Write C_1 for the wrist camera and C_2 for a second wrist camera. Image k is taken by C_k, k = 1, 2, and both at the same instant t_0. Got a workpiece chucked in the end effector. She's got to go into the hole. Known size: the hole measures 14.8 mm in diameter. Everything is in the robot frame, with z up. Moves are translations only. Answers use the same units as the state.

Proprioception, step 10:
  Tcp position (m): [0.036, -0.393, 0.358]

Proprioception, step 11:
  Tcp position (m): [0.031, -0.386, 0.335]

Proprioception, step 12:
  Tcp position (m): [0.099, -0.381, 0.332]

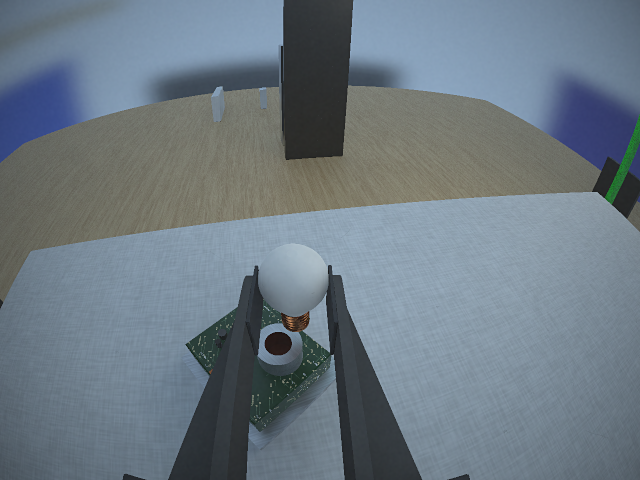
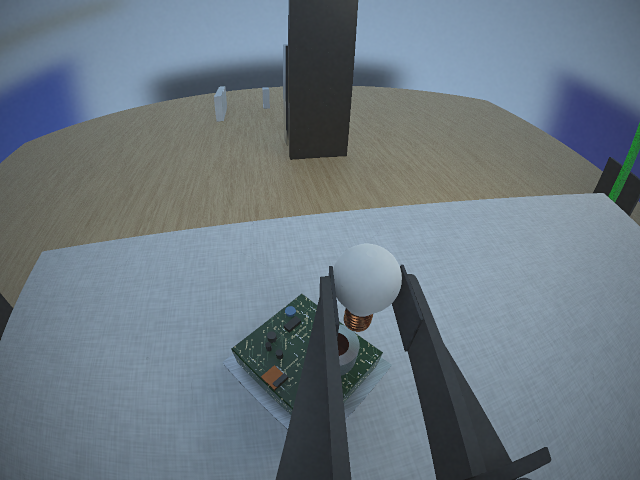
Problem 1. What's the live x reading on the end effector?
0.099 m

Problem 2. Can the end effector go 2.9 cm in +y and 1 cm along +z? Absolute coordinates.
[0.099, -0.352, 0.342]

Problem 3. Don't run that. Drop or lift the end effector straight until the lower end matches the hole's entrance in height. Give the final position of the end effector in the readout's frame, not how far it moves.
[0.099, -0.381, 0.315]

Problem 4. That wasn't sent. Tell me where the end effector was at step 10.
[0.036, -0.393, 0.358]
